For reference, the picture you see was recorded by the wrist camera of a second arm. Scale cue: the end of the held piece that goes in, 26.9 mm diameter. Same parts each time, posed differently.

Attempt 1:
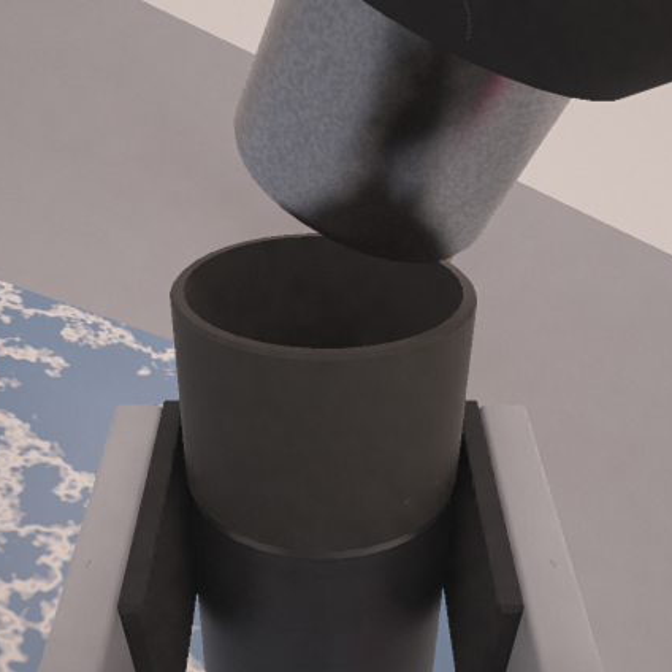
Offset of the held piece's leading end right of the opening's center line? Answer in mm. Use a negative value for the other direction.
3.1
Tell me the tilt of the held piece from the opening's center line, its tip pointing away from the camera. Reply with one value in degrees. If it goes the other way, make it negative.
15
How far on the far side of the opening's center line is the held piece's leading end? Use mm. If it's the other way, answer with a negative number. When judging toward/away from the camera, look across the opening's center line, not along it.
7.3

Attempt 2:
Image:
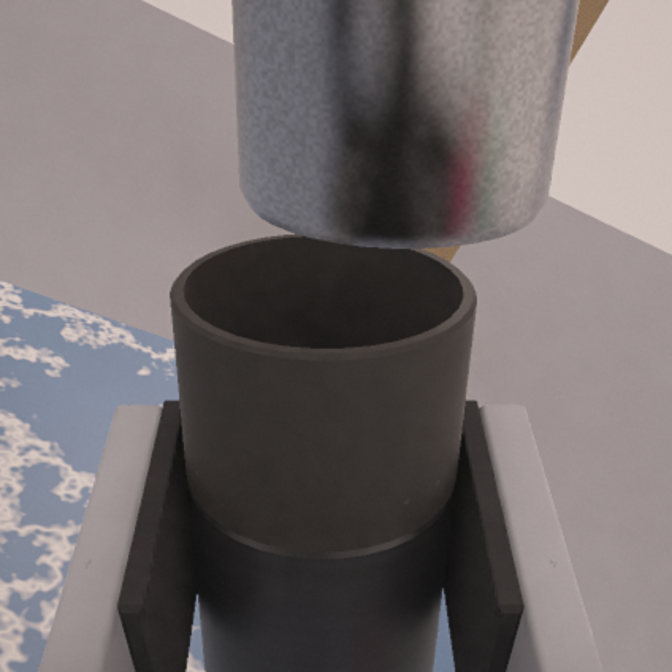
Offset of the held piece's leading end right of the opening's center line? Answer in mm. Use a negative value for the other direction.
6.1
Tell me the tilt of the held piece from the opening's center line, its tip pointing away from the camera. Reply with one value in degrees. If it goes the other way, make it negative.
0
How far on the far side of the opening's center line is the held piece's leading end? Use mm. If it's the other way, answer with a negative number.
-2.1

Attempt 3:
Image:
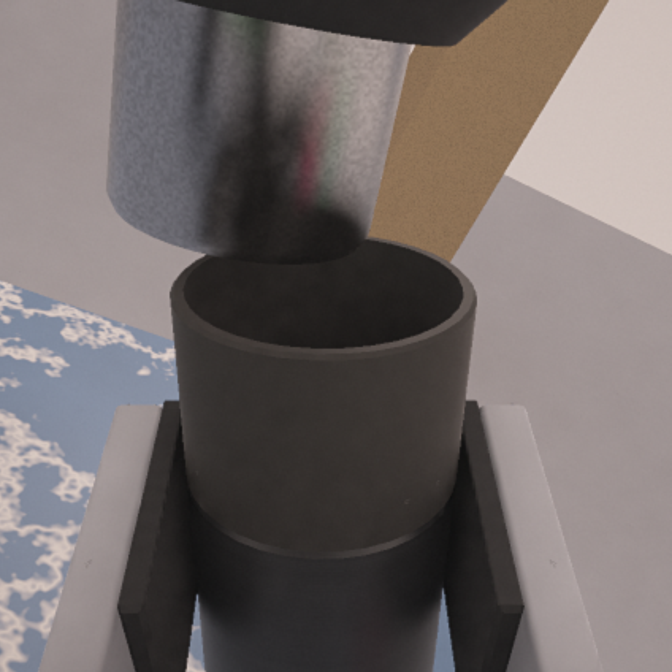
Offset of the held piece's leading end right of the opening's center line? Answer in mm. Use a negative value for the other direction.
-8.3
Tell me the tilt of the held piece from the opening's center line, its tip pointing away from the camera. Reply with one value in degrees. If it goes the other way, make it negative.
-1
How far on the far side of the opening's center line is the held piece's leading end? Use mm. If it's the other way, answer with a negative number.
7.8

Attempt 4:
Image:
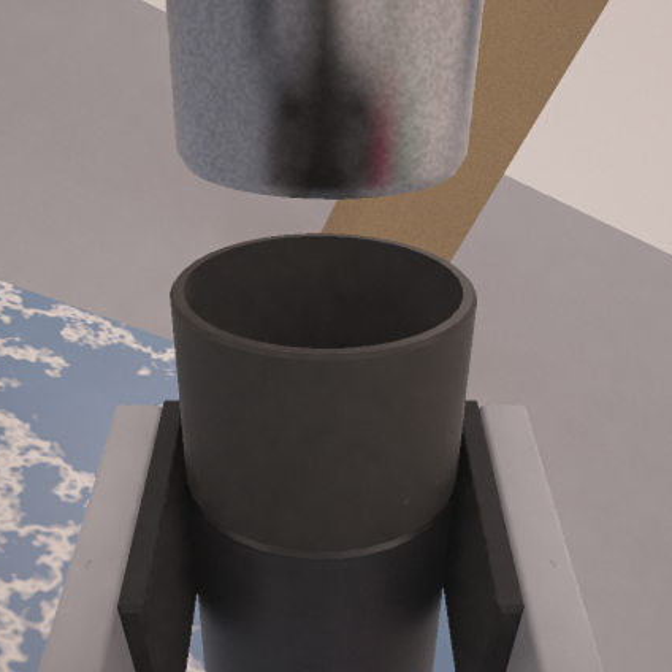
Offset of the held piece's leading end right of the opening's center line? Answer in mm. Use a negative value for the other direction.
-0.3
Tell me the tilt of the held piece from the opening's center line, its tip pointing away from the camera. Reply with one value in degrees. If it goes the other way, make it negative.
0
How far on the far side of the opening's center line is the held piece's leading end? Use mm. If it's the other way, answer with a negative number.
3.3

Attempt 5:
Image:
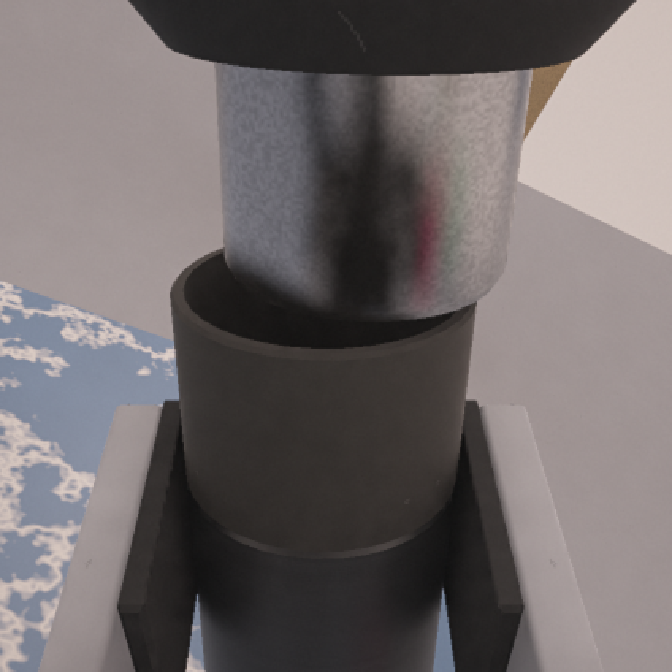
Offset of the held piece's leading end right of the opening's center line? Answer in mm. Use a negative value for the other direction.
3.9
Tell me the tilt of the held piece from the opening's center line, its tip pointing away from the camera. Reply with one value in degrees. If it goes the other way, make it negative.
0
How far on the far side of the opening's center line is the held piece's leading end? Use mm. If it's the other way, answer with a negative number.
0.9

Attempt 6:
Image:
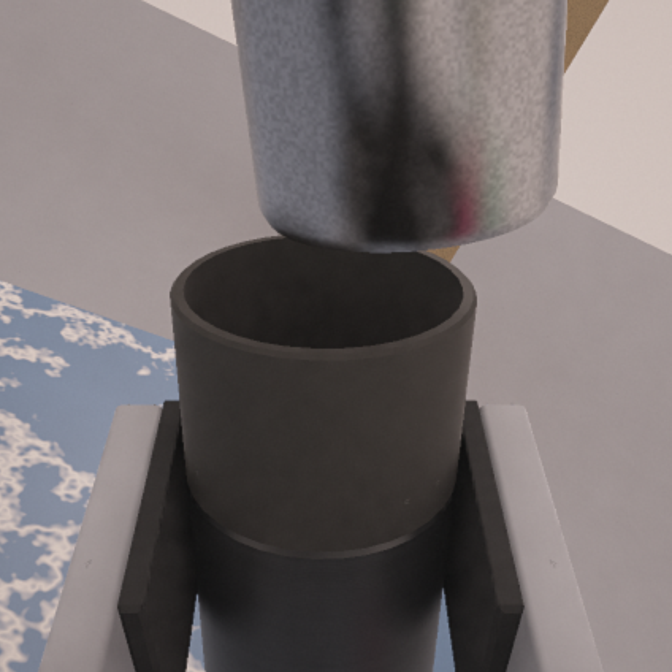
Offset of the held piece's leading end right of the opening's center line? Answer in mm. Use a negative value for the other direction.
7.4
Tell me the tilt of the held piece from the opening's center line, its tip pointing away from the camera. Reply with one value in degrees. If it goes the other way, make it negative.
0
